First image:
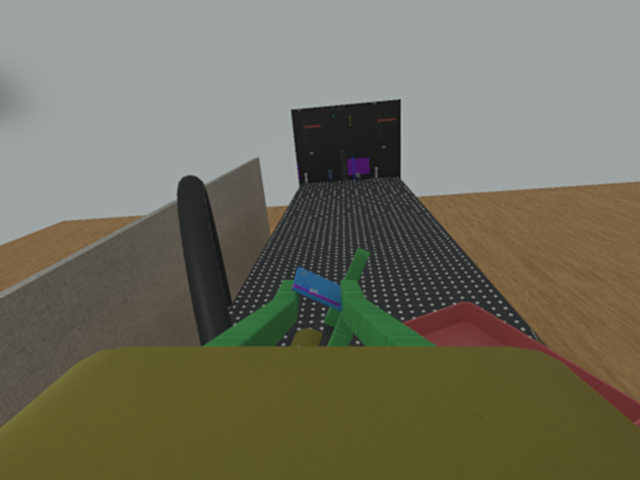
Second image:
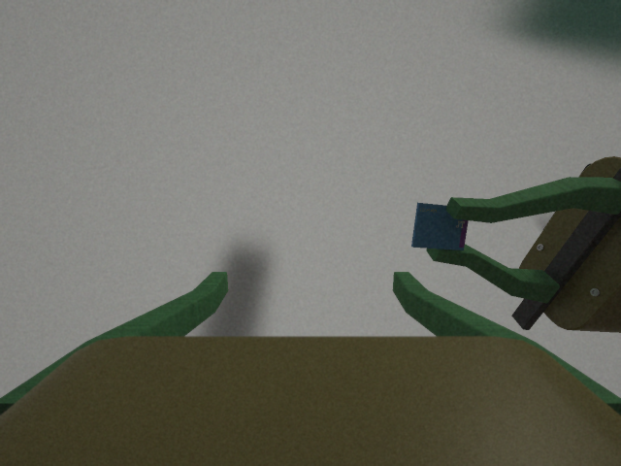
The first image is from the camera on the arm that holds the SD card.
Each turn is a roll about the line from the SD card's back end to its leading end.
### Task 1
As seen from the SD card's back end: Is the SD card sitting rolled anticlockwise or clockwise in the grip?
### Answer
clockwise
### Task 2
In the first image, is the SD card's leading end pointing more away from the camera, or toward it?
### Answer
away
